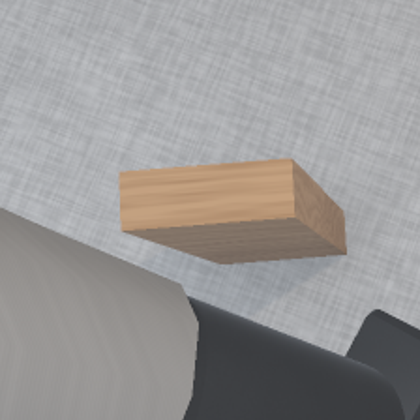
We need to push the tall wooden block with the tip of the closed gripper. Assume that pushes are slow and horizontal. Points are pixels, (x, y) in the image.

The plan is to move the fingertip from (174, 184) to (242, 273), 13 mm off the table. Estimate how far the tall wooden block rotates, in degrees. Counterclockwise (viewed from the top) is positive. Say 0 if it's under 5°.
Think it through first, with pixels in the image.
In the image, it goes mostly down.
The center of mass is at (250, 219). Projected to the push's height, it's at (275, 233).
The push's line passes left of the center of mass.
Pushing down, left of the center of mass, turns it counterclockwise.
Answer: 35
